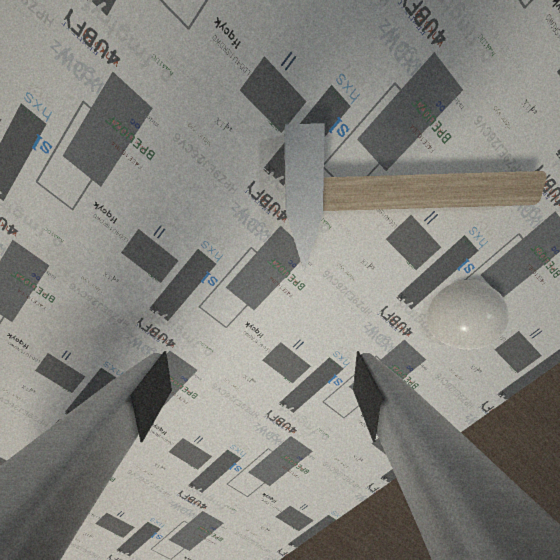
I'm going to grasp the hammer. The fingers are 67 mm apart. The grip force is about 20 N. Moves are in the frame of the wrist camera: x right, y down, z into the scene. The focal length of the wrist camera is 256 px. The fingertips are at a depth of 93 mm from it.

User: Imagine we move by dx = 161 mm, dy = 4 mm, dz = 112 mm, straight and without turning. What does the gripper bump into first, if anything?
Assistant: Nothing

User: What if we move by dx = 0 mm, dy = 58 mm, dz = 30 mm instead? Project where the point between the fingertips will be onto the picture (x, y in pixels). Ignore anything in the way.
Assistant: [266, 469]

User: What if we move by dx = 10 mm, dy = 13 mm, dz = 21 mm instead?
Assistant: [288, 383]

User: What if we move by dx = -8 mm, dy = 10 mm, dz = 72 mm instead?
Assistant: [256, 346]
